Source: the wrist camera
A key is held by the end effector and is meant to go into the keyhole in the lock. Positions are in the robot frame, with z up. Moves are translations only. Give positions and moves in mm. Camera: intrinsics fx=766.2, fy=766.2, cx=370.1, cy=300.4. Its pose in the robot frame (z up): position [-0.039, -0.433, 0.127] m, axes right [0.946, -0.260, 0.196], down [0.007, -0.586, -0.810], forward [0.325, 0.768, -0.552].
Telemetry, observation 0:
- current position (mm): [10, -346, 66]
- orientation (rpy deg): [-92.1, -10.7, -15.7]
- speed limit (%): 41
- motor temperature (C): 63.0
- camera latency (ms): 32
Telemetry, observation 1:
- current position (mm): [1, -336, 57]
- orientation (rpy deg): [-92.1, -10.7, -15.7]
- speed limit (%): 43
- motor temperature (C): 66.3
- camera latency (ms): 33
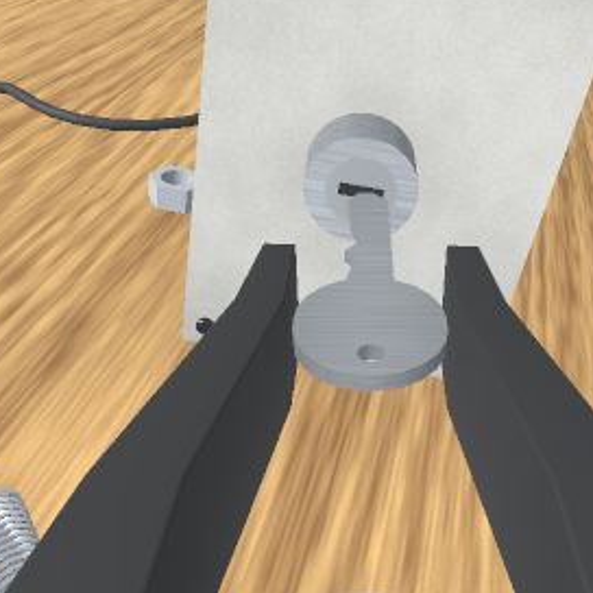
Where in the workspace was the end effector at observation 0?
[10, -346, 66]
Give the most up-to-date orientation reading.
[-92.1, -10.7, -15.7]
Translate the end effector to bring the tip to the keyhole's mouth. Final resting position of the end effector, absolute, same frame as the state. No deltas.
[1, -334, 57]
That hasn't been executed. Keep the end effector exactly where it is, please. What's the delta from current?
[0, 0, 0]
